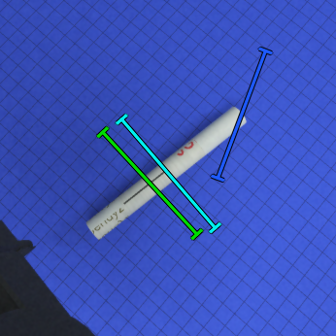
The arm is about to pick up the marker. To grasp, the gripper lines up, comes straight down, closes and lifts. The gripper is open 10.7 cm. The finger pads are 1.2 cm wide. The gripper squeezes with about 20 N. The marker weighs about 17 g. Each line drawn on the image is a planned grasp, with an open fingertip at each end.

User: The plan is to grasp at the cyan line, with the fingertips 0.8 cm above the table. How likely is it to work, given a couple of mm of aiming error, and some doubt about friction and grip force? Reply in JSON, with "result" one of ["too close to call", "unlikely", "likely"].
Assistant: {"result": "likely"}
